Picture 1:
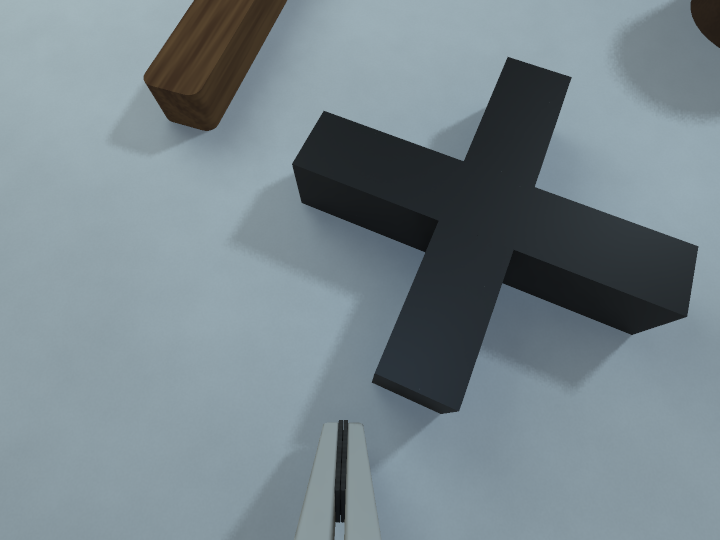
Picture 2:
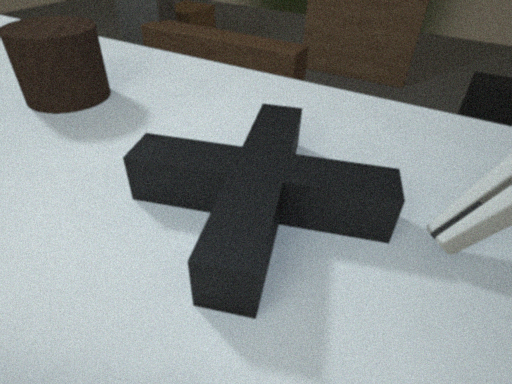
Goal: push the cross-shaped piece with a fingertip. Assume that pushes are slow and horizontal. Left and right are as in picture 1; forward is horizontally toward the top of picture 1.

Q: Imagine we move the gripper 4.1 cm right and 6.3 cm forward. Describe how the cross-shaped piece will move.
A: It slides along with almost no turn.

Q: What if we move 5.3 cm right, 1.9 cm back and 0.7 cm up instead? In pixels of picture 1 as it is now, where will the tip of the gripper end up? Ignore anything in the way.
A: [513, 502]

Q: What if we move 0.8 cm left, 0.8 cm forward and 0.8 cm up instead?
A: [318, 408]
